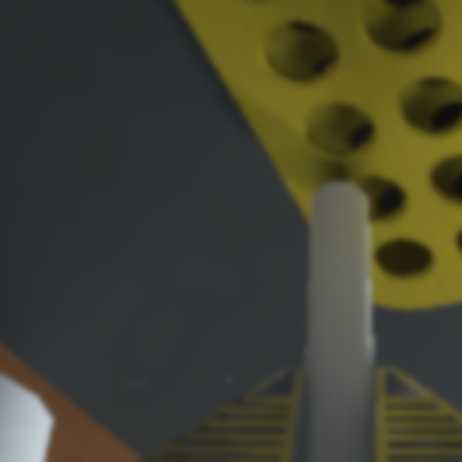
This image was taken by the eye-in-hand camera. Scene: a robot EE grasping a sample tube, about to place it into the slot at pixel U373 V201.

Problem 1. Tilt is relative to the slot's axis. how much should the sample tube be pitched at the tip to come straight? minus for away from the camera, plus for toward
-2°
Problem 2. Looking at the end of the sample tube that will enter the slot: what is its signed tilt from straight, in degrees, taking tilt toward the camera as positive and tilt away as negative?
2°
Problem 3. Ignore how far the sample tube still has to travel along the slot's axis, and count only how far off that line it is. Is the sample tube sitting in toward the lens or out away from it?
in
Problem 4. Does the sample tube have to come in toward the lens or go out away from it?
out
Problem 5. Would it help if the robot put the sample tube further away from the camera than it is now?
Yes
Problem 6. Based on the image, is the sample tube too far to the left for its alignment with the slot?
Yes
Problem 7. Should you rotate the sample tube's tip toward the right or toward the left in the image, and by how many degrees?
Toward the right, 5°
